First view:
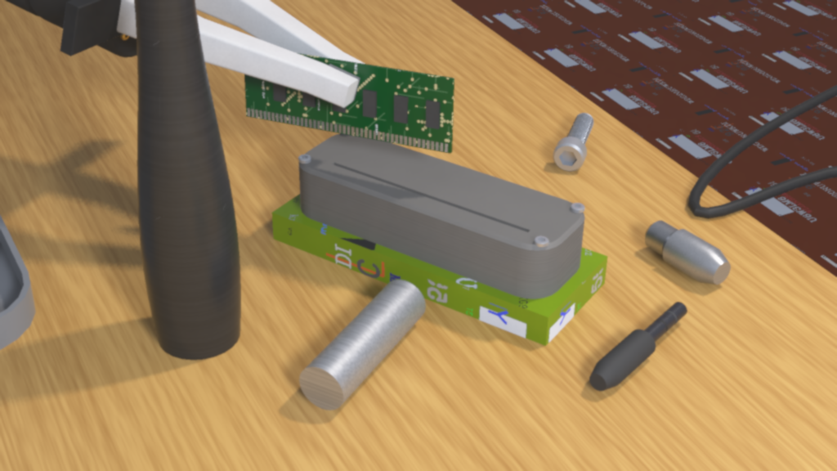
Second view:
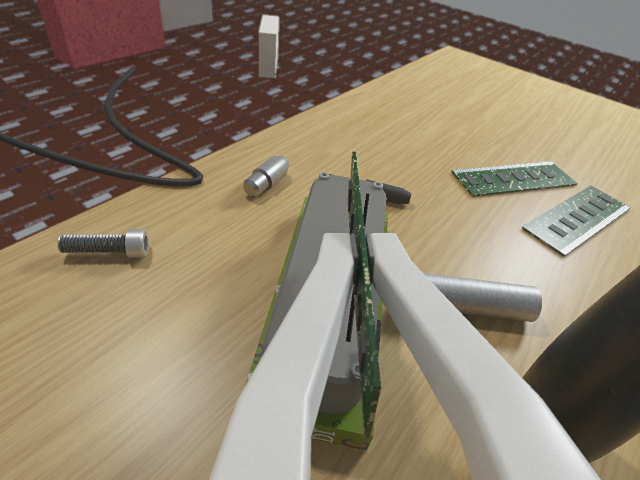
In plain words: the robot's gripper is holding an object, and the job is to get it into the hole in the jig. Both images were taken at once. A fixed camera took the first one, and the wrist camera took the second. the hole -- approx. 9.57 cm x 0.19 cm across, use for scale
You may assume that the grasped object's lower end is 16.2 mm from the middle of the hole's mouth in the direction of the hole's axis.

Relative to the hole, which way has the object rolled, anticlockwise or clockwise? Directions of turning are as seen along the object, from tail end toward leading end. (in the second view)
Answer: Anticlockwise
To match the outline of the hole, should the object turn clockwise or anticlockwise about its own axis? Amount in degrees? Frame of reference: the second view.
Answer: Clockwise, 9°
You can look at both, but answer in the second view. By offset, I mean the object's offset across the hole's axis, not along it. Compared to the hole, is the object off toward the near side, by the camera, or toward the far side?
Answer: Toward the near side, 40.6 mm.
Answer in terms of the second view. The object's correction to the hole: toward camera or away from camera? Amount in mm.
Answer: Away from camera, 40.6 mm.
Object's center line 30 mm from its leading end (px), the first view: (345, 64)
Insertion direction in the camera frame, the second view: [-0.10, 0.73, 0.68]
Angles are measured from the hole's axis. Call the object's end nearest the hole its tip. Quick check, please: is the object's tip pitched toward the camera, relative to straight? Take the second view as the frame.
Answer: No
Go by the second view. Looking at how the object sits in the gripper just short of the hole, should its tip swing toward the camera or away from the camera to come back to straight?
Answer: Its tip should swing 4° toward the camera.
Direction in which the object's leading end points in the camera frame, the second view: [0.00, 0.70, 0.71]
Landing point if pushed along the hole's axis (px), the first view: (346, 167)
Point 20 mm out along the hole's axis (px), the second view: (367, 221)
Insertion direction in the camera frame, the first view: [-0.01, 0.84, 0.54]
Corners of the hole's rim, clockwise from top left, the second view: (365, 195), (369, 196), (351, 337), (346, 336)
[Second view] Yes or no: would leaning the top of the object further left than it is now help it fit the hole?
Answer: no
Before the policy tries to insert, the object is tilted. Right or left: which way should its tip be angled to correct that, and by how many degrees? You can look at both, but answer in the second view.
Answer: Left, 5 degrees
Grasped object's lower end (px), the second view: (356, 300)
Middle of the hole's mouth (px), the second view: (359, 254)
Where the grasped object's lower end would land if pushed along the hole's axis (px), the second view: (349, 326)
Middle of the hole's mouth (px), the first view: (426, 195)
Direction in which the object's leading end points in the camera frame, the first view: [-0.02, 0.90, 0.44]
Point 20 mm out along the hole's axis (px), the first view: (427, 152)
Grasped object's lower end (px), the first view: (345, 133)
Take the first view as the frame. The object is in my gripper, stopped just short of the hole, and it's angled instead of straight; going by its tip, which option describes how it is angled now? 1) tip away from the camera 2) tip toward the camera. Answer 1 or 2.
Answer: 2
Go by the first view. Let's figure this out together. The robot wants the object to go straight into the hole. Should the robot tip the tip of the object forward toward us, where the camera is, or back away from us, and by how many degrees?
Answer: Back away from us, 6 degrees.
